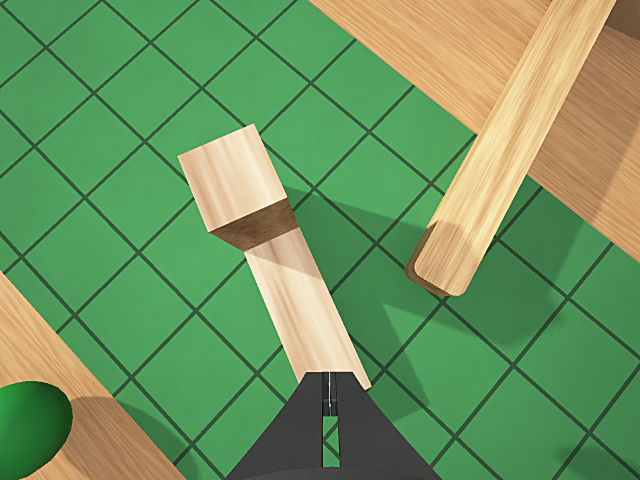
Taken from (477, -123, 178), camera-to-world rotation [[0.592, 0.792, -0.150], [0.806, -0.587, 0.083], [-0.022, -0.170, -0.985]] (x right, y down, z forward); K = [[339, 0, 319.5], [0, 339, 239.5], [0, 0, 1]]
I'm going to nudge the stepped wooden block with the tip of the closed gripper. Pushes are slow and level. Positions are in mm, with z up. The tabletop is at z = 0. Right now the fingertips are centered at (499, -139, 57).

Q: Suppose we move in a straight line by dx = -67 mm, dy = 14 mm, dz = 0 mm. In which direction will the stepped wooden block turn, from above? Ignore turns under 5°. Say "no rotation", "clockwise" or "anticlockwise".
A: no rotation
